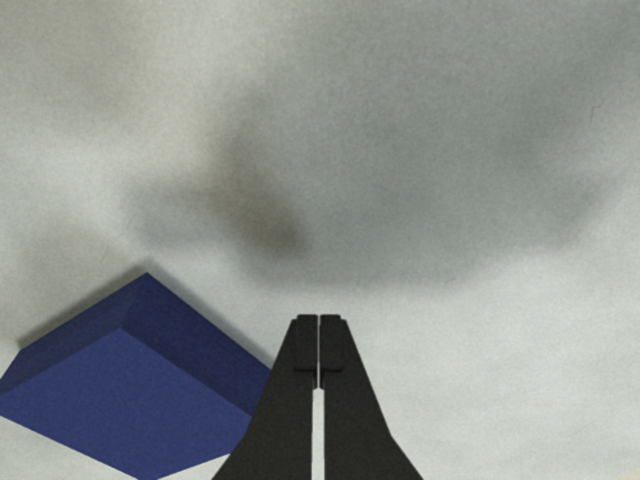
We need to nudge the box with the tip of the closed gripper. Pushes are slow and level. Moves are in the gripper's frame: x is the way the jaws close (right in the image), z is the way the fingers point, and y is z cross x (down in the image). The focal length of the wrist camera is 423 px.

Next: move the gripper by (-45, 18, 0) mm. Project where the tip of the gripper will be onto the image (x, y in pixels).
(164, 365)

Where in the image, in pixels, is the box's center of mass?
(146, 392)

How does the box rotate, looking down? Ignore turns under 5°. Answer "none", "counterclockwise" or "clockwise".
counterclockwise
